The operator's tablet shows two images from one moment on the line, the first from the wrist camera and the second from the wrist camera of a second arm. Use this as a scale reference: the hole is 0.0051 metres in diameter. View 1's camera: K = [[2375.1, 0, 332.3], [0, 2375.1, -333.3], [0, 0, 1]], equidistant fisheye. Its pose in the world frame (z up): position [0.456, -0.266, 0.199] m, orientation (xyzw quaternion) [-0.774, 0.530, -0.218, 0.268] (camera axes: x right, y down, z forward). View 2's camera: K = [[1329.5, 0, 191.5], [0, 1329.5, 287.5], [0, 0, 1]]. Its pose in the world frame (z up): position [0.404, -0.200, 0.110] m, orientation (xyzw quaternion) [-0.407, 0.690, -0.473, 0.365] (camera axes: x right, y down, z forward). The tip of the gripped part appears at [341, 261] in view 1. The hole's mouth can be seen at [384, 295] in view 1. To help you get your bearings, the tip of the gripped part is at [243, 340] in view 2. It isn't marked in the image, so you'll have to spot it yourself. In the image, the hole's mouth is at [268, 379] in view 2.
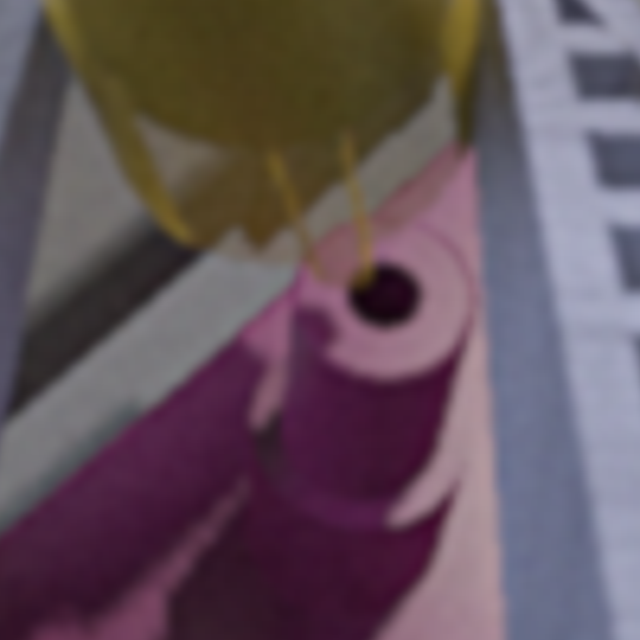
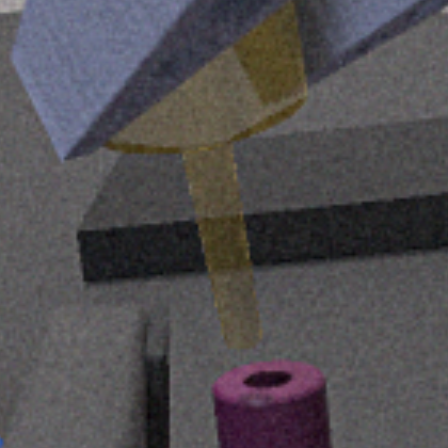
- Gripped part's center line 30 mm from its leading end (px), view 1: [279, 39]
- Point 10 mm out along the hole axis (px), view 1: [396, 225]
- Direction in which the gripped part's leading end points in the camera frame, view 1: [0.11, 0.59, 0.80]
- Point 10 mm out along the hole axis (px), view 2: [258, 287]
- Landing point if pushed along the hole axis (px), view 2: [249, 389]
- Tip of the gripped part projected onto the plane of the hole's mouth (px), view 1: [336, 298]
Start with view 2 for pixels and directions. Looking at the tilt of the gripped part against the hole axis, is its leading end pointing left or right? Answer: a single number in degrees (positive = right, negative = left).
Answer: +4
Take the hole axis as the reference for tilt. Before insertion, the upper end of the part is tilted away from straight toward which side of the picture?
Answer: Left
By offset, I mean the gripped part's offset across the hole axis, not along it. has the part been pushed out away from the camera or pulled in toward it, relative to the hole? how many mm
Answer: pulled in toward the camera, 2.3 mm
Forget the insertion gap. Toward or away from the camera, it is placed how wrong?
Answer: Too much toward the camera
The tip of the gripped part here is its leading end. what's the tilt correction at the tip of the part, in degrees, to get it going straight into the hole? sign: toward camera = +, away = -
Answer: +9°
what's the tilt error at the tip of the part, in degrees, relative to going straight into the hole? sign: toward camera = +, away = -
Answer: -9°
